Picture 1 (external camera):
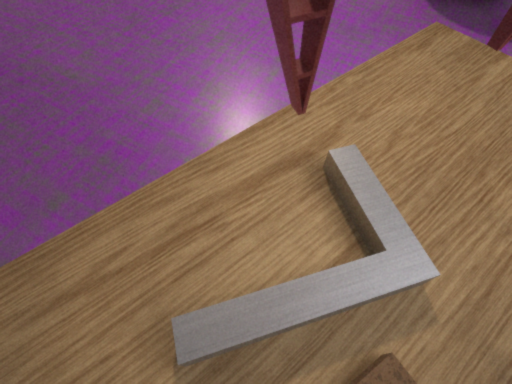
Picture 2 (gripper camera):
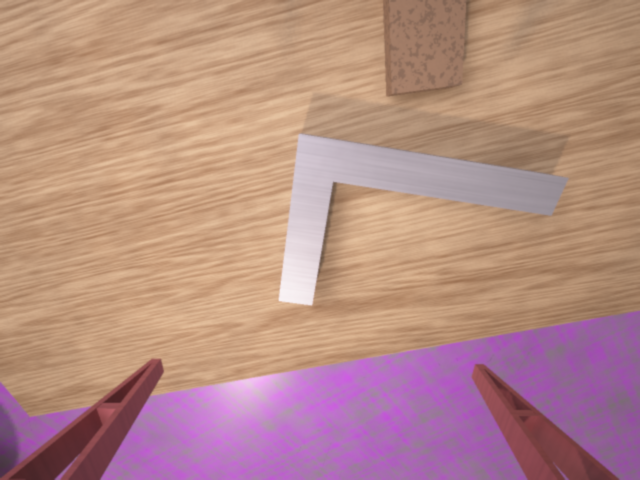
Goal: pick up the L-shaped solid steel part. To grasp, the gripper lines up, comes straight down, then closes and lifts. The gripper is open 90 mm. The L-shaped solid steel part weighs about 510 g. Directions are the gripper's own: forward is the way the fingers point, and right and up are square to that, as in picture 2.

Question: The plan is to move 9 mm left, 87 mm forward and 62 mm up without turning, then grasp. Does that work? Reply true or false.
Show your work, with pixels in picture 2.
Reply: Open fingertips: [212, 131] and [395, 134]
Their height above the table: 4 mm
Way in: clear.
The fingers overlap it by 13 mm from their tips.
They only catch its edge, so the first finger pushes it aside.
Answer: false
